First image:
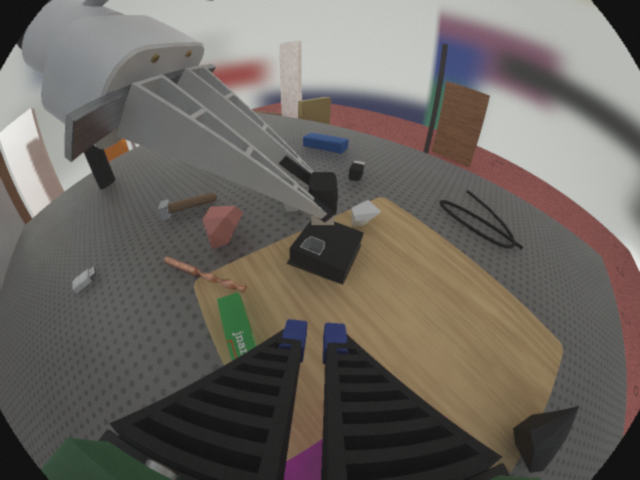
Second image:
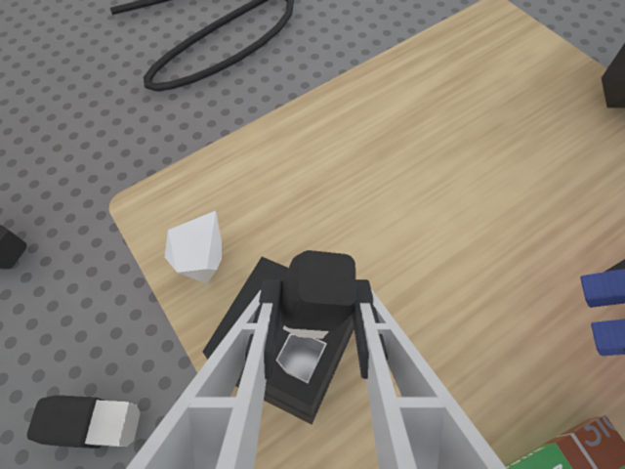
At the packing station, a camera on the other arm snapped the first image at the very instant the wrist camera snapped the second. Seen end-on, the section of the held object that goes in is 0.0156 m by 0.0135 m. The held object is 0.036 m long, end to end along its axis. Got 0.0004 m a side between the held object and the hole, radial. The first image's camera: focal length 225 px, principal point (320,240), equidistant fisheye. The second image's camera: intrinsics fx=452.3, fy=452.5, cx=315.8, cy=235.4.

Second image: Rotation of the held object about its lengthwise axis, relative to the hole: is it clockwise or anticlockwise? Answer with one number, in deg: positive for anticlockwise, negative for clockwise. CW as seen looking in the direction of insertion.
25
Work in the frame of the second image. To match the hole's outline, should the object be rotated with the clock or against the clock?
with
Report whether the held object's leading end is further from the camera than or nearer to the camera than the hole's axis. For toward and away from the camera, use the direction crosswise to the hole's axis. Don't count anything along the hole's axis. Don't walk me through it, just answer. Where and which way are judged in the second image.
further
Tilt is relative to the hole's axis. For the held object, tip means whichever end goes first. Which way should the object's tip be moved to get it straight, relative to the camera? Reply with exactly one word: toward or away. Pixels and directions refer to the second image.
toward
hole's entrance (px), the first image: (313,244)
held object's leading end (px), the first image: (322,217)
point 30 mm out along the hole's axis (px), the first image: (317,216)
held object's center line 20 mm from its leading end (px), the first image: (322,198)
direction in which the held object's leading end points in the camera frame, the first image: [0.00, 0.53, 0.85]
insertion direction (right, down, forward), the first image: [-0.10, 0.69, 0.72]
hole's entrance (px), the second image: (300,354)
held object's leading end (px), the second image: (303,315)
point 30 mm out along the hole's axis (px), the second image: (297,326)
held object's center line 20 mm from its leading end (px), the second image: (315,296)
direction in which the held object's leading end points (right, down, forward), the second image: [-0.21, 0.44, 0.87]
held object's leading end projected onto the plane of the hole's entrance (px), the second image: (305,345)
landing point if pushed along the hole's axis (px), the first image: (318,246)
